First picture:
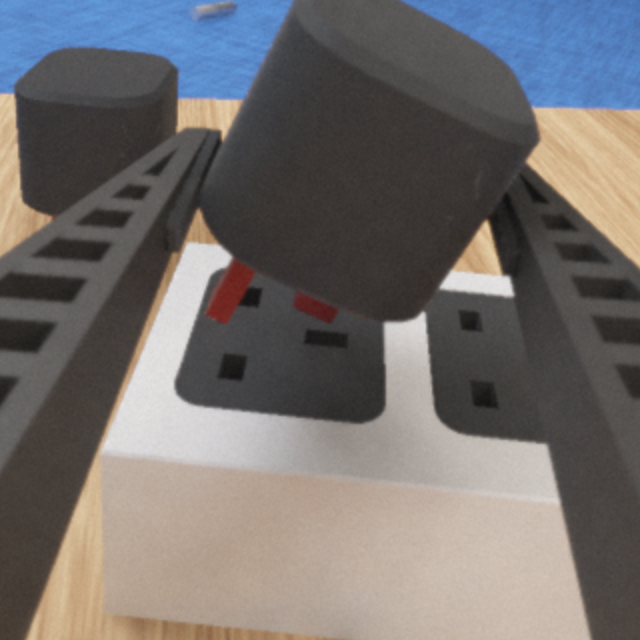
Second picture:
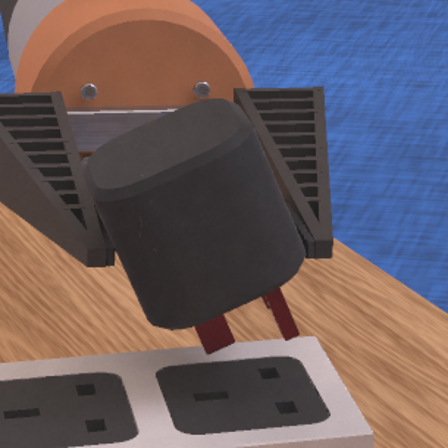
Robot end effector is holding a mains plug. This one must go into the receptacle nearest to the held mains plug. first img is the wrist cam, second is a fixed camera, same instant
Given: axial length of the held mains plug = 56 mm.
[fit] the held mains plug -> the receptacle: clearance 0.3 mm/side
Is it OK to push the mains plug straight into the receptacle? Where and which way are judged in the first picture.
Not yet. Tilt the mains plug's top 21 degrees left, pivoting on its tip. Move the mains plug 3 mm right and 6 mm to the far side. Then guide it straight in.
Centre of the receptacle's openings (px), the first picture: (289, 334)
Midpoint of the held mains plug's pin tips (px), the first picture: (275, 294)
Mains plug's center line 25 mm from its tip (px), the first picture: (336, 190)
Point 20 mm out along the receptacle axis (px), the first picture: (297, 249)
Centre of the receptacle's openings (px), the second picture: (240, 393)
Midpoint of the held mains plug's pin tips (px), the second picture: (247, 334)
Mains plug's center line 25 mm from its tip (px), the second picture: (210, 249)
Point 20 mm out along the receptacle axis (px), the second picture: (239, 318)
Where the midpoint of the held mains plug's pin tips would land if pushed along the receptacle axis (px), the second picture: (248, 383)
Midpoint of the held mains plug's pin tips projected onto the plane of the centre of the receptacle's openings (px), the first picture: (270, 352)
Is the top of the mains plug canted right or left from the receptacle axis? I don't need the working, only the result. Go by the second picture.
Left
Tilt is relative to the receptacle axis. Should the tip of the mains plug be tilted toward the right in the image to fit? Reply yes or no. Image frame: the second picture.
no
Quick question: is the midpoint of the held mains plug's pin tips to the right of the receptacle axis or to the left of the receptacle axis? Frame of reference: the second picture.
Right
